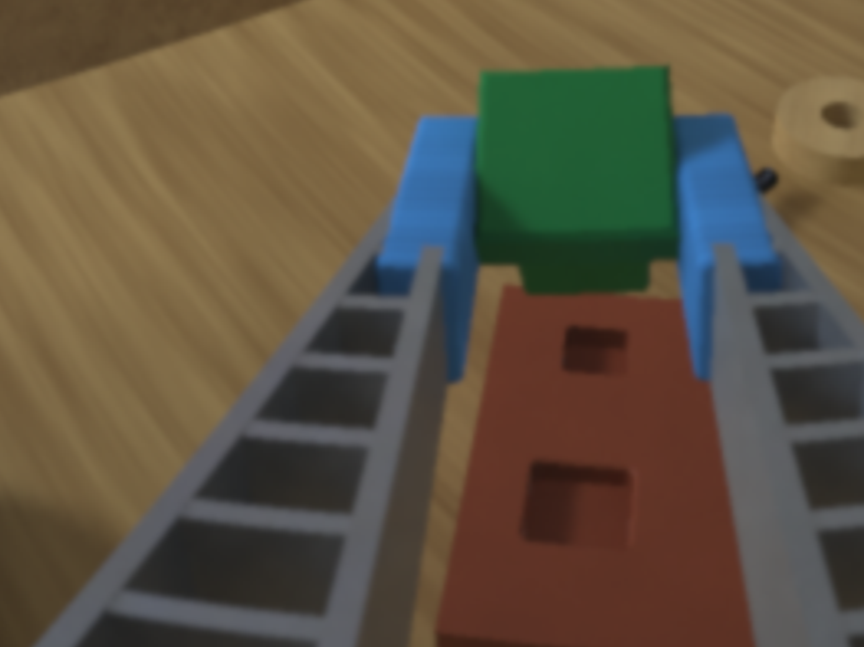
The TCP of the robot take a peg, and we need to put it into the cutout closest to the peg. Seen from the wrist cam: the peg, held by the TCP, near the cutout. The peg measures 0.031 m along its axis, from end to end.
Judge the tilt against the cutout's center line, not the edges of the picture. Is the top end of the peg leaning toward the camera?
Yes

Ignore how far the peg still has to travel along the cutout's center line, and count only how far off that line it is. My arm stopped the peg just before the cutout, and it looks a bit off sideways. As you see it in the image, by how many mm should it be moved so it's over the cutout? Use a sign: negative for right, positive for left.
-3.0 mm

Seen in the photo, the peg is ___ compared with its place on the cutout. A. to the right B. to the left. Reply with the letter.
B

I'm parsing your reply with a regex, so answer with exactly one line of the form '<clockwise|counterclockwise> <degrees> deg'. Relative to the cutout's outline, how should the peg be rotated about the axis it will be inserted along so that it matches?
clockwise 6 deg

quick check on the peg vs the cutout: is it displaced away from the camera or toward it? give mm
toward the camera, 6.0 mm

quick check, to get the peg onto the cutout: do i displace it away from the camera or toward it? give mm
away from the camera, 6.0 mm

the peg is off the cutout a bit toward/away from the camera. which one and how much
toward, 6.0 mm

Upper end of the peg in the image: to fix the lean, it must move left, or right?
right

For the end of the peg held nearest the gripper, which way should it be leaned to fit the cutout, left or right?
right
